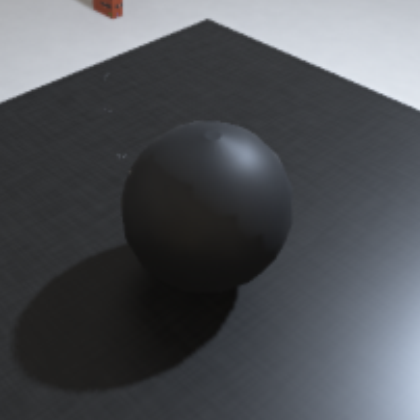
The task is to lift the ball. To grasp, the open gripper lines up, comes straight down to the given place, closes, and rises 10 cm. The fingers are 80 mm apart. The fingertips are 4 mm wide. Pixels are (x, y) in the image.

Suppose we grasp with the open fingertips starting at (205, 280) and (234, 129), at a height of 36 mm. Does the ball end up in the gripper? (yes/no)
yes
